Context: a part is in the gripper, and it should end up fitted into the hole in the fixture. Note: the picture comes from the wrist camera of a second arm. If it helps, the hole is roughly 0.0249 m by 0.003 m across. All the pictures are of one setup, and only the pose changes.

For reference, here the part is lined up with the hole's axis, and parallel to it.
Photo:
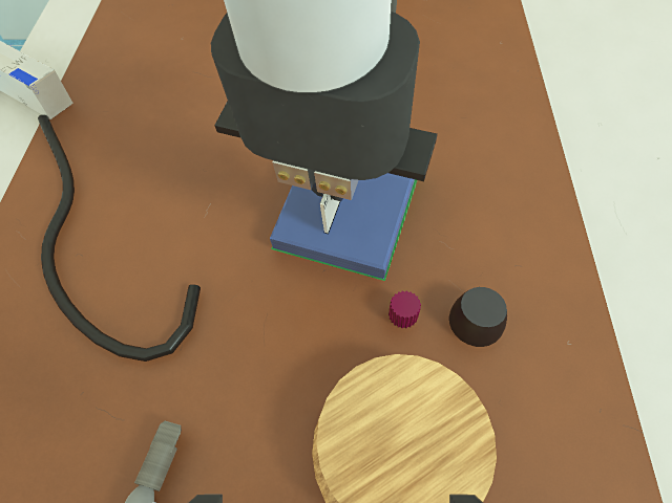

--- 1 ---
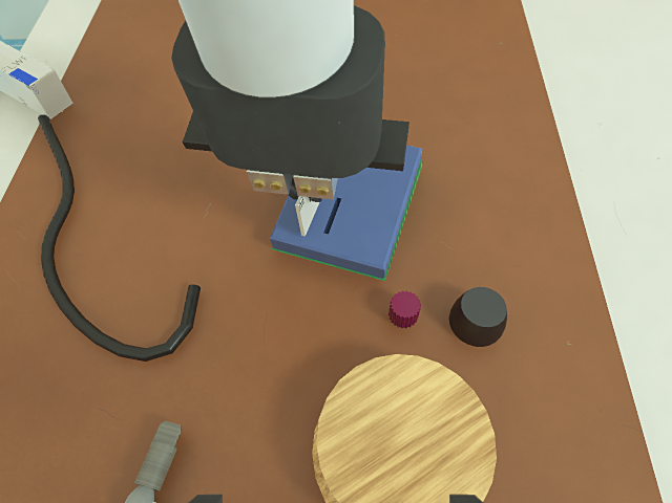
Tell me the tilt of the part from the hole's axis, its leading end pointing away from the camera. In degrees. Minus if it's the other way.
-2
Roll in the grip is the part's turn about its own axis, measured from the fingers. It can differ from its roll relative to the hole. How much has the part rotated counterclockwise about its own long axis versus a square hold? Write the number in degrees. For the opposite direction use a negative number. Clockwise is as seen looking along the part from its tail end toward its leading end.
-10
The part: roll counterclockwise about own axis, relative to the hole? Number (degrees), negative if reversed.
-1
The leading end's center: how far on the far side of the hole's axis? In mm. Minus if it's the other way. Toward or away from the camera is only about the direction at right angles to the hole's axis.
-1.9
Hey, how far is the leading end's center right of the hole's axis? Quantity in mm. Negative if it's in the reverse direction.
-12.9
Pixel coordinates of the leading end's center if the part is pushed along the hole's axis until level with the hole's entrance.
(311,221)

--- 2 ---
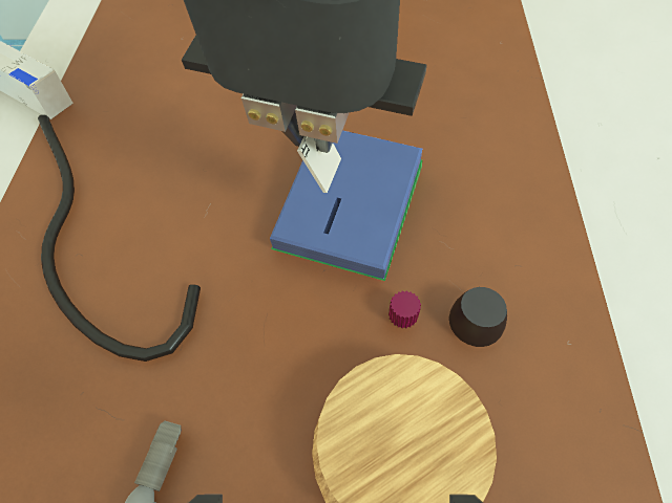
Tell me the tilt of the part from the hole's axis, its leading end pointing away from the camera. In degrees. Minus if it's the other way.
-13
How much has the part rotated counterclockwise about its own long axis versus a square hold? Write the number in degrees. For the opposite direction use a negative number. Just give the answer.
-1
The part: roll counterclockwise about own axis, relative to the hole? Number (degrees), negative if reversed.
1
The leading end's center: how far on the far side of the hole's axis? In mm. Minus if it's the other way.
6.2
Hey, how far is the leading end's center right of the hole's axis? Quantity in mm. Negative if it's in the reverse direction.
2.5
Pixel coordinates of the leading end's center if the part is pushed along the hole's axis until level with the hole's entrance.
(335,205)

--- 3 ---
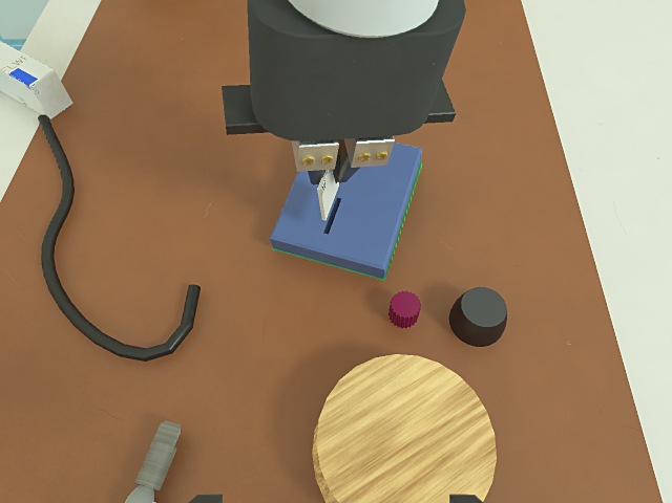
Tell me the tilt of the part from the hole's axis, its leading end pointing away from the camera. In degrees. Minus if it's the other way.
0
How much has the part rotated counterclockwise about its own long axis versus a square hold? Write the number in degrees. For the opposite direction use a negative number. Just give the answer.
-28
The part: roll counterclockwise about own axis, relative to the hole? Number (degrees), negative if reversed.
0
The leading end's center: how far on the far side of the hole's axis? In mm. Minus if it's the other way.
-0.3
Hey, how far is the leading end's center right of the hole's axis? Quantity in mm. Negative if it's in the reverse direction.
-0.1
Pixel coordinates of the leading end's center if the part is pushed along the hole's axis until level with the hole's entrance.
(332,215)

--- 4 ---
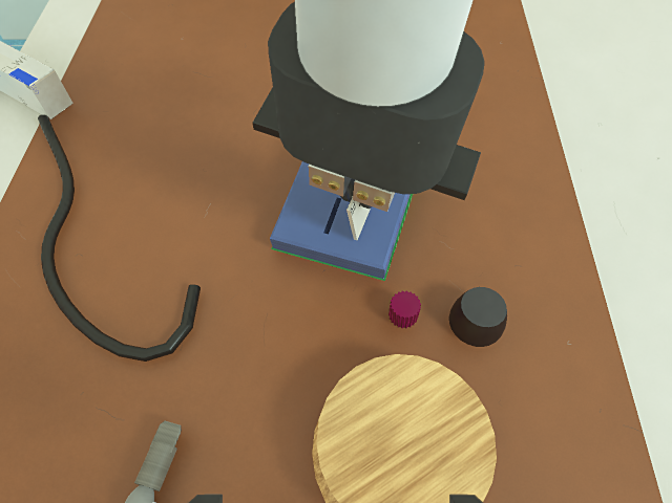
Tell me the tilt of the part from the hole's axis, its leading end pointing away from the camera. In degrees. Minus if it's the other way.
-2
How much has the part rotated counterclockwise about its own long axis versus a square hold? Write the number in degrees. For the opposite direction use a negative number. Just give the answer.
0
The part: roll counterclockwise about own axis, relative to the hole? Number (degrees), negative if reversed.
-3
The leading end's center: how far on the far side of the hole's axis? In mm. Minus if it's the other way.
-7.4
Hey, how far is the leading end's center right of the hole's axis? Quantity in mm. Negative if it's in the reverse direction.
17.1
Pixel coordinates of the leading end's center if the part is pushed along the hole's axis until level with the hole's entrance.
(362,224)
